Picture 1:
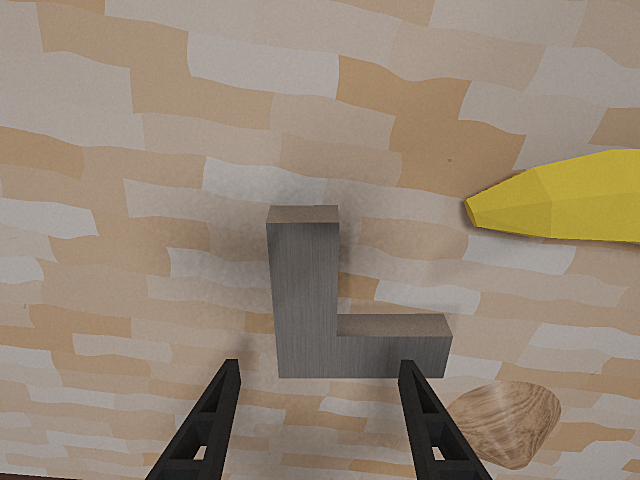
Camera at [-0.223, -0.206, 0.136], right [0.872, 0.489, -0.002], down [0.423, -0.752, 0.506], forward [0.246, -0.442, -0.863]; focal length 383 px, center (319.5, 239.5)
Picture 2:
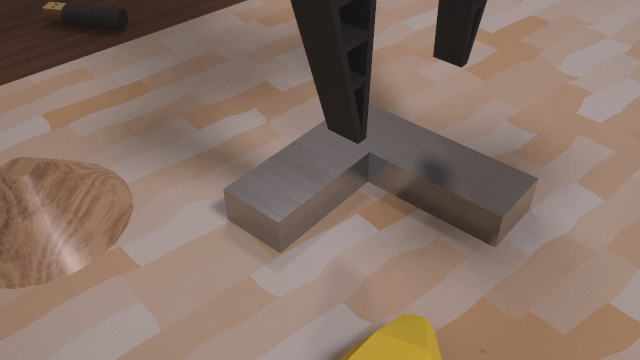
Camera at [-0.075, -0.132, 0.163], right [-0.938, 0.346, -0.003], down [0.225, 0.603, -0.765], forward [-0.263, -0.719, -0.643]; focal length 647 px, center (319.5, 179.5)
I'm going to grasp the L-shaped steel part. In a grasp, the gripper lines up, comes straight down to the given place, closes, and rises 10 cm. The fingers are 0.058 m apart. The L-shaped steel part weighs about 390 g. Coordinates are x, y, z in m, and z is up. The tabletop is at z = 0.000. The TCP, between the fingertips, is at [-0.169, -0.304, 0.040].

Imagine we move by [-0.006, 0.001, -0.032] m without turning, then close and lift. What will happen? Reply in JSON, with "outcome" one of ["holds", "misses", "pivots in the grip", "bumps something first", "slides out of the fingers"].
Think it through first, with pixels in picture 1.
Open fingertips: [241, 304] and [376, 304]
Their height above the table: 0.008 m
Way in: clear.
The fingers overlap it by 0.007 m from their tips.
Width at the pads: 0.026 m
Once gripped, the pads press on it head-on.
Weight: about 390 g
Center of mass: [339, 318], 0.017 m horizontally from the middle of where it's gripped
The pads can hold that.
Answer: {"outcome": "holds"}

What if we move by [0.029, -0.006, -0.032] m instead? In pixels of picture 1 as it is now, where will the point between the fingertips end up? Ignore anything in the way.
[367, 344]

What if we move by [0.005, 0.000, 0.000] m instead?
[332, 376]

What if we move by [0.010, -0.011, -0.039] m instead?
[327, 325]

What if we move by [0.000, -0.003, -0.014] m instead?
[315, 349]
